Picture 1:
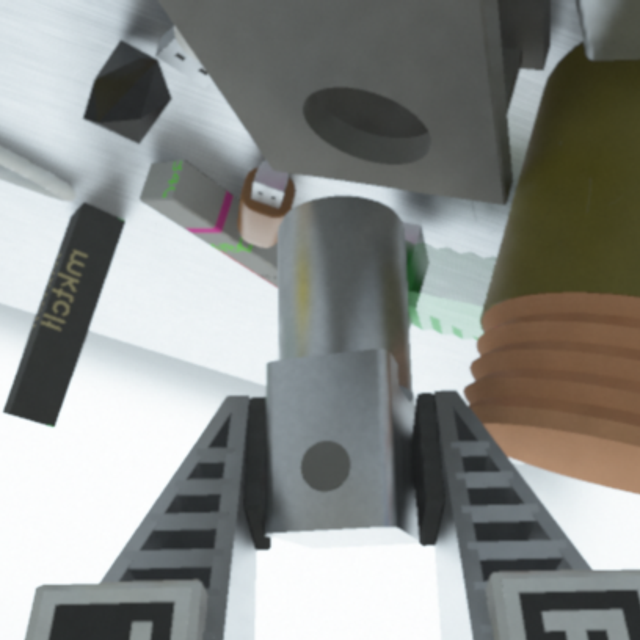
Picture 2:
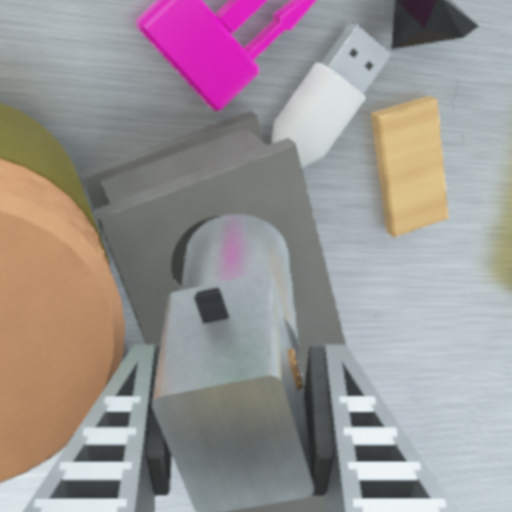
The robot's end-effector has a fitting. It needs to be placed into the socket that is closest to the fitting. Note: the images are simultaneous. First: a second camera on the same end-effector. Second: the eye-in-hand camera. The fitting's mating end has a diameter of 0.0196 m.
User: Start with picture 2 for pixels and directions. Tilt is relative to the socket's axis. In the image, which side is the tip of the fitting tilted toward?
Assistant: Right

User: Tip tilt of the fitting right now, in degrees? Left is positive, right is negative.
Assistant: -18°

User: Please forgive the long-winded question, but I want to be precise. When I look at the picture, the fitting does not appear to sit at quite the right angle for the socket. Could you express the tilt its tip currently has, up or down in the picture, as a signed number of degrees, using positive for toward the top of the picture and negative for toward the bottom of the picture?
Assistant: +8°

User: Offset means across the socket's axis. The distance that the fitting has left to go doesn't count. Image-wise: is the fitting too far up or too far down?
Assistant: Too far up

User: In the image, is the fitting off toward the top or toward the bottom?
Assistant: Top
